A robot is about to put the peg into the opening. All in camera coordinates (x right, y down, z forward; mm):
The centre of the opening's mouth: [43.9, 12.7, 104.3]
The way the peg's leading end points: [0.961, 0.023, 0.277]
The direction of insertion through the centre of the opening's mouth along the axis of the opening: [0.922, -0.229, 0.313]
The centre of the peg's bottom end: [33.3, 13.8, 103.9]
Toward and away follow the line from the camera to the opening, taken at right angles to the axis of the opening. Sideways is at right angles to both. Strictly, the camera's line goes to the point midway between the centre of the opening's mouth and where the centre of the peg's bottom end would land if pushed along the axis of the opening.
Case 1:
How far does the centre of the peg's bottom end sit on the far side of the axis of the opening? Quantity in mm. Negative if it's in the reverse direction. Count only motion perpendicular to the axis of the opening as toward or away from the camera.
2.5
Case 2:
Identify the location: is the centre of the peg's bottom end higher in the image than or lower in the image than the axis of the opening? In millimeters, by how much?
higher, 2.1 mm
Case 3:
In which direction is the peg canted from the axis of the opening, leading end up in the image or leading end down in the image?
down
